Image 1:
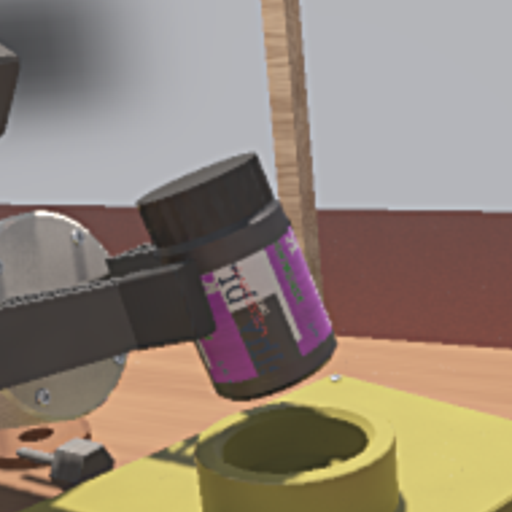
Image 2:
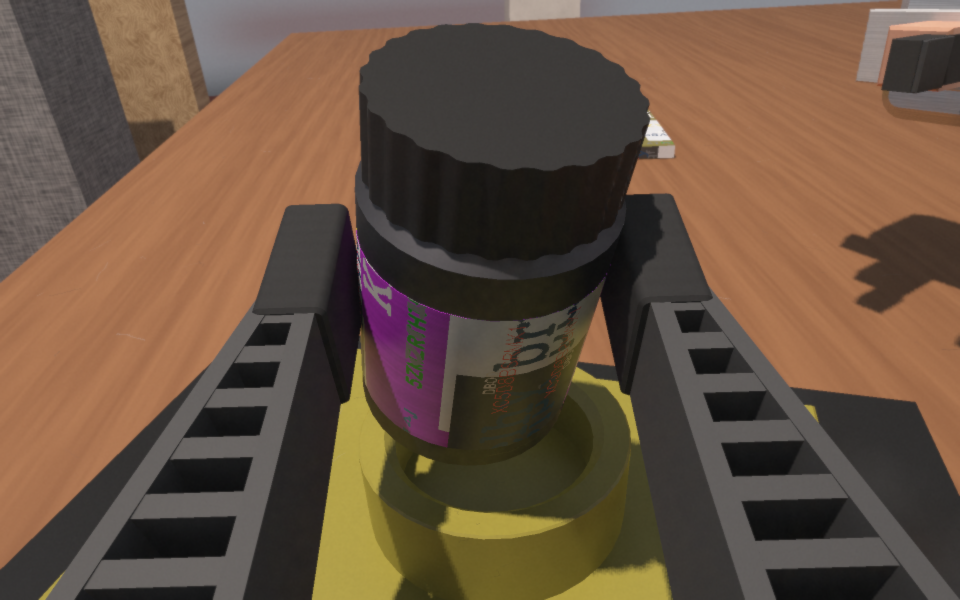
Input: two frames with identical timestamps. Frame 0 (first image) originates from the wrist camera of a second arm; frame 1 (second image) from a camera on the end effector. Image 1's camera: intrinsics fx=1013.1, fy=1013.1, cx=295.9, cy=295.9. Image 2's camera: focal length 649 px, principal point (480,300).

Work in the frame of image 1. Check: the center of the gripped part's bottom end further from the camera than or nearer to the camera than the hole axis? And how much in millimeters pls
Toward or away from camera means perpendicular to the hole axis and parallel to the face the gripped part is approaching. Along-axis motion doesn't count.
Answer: Further, 7 mm
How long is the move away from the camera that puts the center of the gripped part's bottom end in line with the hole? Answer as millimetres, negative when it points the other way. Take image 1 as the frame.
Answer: -7
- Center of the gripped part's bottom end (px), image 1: (279,372)
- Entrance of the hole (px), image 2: (493,426)
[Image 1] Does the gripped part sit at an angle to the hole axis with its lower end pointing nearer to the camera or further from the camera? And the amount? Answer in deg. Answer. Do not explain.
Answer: Nearer, 1.1°
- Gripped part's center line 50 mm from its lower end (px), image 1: (206,201)
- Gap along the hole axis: 16 mm
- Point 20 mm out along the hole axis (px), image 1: (288,366)
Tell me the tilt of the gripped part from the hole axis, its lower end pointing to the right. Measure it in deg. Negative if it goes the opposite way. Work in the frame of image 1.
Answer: +16.9
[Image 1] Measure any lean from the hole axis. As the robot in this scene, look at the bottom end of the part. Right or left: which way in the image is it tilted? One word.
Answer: right
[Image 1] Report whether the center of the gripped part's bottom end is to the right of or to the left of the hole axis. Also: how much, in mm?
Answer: Left, 3 mm
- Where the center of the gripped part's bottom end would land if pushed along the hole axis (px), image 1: (284,427)
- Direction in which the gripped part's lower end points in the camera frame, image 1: [0.37, 0.90, 0.25]
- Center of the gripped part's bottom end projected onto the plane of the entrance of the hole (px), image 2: (468,448)
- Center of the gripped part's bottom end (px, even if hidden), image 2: (464,382)
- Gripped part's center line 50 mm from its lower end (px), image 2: (499,136)
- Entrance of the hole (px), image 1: (294,437)
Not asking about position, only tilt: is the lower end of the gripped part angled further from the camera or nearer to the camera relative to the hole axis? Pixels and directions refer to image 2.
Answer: Further
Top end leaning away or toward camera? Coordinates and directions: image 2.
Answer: toward
